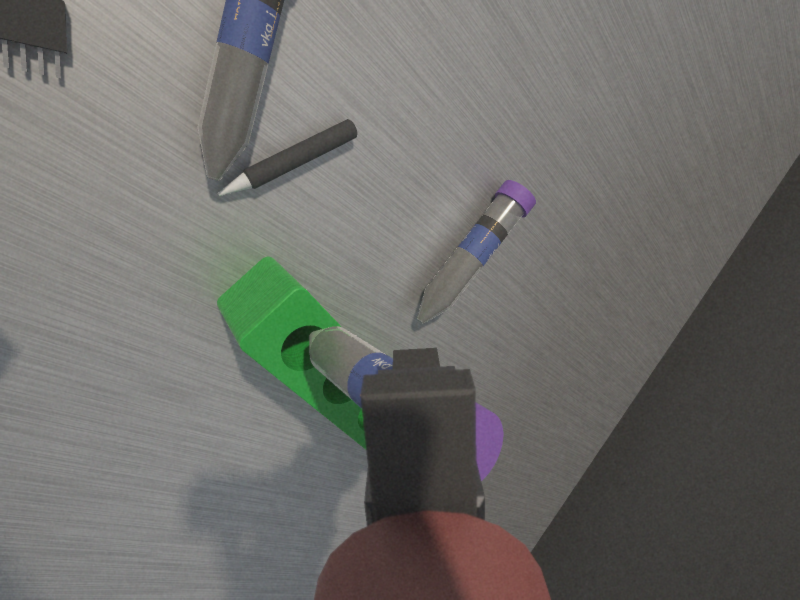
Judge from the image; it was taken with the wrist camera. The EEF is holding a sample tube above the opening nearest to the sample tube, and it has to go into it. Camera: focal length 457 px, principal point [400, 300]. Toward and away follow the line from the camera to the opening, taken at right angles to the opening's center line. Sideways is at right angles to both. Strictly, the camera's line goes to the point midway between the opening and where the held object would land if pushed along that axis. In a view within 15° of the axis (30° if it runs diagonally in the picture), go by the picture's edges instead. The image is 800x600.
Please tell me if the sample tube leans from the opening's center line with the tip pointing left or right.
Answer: left
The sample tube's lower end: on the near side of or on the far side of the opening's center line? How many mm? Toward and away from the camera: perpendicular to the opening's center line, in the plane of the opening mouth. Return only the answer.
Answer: near side, 3.8 mm
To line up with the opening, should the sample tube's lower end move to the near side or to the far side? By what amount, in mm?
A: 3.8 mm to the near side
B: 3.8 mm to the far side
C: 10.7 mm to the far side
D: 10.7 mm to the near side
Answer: B
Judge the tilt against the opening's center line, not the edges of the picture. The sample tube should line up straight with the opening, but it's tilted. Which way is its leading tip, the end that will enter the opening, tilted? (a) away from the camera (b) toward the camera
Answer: a
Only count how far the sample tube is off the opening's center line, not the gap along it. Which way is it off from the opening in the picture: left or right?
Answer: Right
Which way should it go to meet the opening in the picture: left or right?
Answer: Left
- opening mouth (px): [305, 348]
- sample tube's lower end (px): [314, 336]
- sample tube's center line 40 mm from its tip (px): [354, 365]
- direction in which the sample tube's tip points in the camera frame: [-0.56, -0.24, 0.80]
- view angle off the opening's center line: 35°
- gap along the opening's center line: 2.4 mm
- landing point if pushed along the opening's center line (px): [312, 334]
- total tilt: 7°
